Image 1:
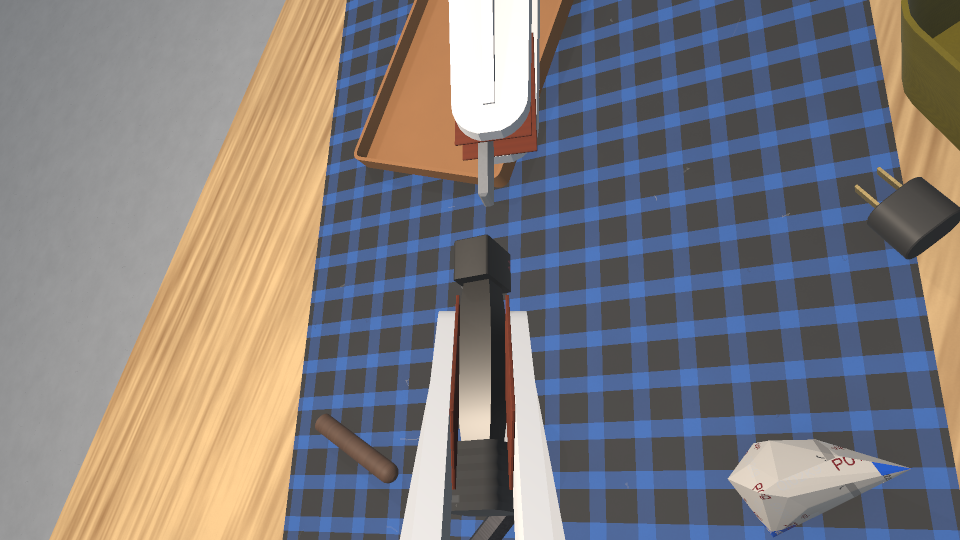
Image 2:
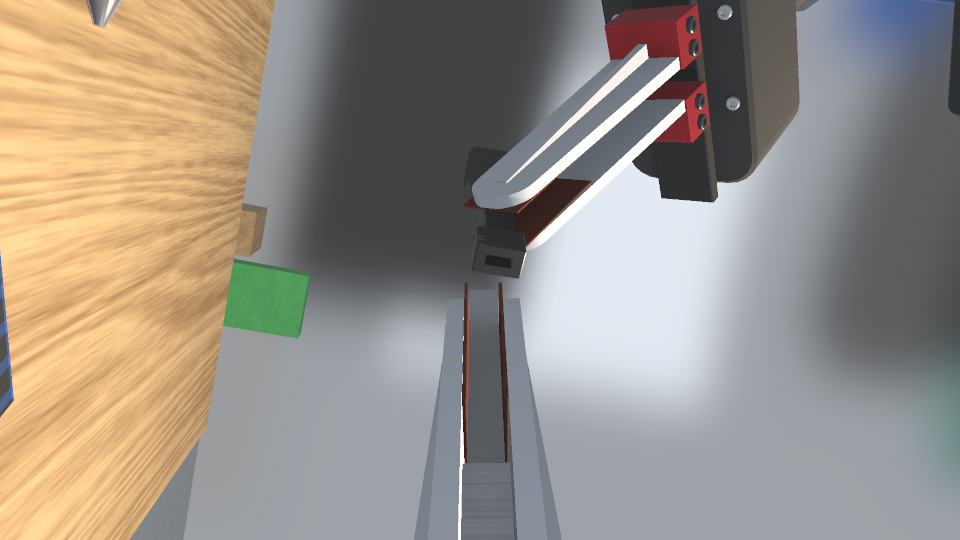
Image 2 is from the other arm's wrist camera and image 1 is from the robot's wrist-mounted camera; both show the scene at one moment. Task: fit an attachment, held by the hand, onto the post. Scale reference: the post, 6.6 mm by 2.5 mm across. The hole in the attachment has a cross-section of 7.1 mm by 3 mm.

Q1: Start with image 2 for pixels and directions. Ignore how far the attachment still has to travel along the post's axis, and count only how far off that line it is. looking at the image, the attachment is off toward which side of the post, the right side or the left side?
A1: the right side

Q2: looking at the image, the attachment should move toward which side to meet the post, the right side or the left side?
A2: the left side

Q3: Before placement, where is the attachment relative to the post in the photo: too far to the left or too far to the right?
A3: It's too far to the right.
